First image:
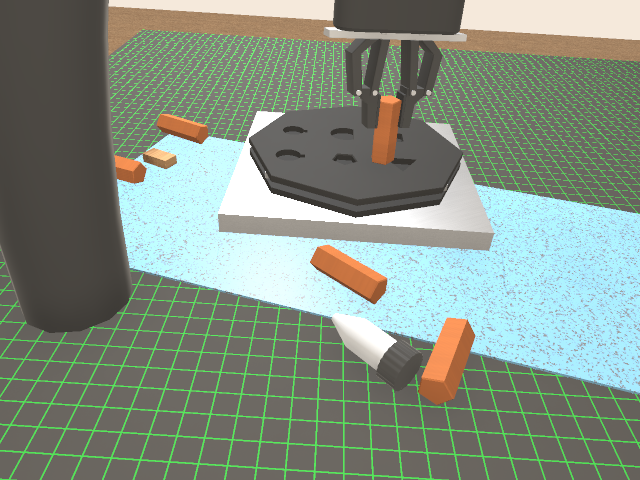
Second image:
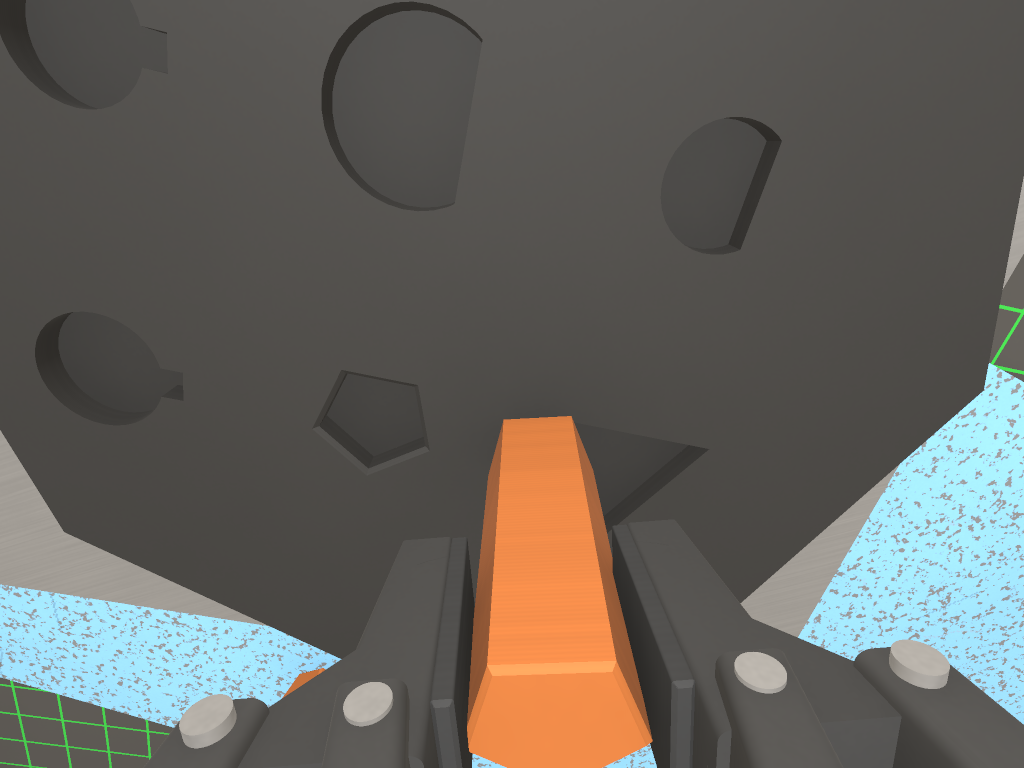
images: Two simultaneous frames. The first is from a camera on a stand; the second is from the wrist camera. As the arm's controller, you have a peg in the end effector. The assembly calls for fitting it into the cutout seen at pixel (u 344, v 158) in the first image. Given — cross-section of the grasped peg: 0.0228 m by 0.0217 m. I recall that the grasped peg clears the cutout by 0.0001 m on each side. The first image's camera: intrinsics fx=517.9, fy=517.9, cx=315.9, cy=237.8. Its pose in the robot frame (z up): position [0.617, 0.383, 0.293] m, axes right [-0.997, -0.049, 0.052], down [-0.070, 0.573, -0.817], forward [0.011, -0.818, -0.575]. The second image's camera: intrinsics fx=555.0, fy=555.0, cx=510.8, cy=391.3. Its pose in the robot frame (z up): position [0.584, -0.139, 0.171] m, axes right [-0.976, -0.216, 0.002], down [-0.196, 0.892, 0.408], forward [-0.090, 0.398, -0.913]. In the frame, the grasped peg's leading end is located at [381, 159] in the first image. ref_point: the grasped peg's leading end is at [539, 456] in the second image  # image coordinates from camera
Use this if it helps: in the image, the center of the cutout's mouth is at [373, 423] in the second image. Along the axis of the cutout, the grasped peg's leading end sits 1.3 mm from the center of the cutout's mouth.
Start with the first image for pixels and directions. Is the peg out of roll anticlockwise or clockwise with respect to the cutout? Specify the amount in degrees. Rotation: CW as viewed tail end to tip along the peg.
anticlockwise, 16°

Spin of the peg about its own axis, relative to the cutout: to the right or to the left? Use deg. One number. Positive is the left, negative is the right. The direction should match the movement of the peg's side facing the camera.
-16

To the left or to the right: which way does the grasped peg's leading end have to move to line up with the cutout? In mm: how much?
left, 35.9 mm

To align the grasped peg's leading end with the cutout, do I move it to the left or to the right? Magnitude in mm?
left, 35.9 mm
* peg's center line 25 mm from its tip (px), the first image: [384, 136]
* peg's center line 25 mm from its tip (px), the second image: [543, 529]
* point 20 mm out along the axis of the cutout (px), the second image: [348, 474]
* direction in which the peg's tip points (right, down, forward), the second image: [0.02, -0.40, 0.91]
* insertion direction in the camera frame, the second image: [0.00, -0.41, 0.91]
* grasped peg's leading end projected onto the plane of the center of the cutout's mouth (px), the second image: [539, 453]
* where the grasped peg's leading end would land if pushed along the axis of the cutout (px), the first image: [381, 161]

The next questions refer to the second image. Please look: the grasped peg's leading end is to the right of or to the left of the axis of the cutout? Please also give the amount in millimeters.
right, 36.0 mm

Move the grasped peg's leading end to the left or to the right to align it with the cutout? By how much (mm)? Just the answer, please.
left, 36.0 mm
